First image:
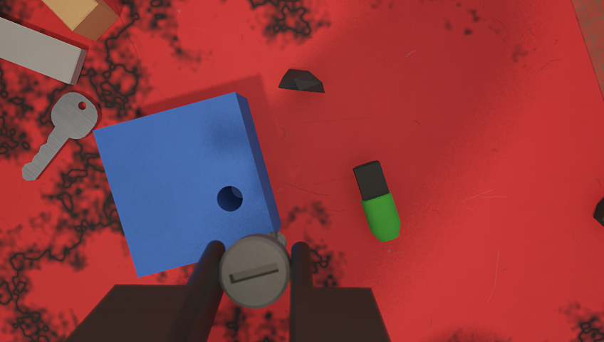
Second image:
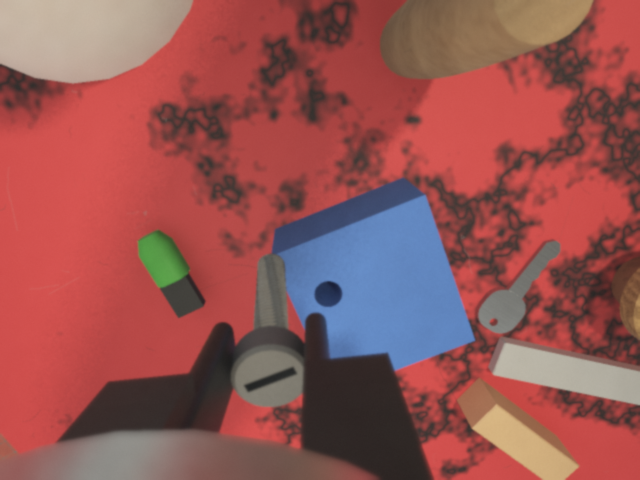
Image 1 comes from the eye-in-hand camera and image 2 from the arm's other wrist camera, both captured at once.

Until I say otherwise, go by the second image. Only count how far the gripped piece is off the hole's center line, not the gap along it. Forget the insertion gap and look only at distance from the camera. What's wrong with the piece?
Too close to the camera.
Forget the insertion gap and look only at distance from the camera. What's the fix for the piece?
Move it away from the camera.
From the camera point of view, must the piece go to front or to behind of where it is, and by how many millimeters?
To behind, 14.8 mm
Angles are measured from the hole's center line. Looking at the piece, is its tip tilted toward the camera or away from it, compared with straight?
toward
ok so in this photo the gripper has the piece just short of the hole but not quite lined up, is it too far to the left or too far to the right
too far to the left
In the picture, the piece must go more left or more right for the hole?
More right
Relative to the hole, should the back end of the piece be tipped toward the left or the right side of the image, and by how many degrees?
Toward the left side, 2 degrees
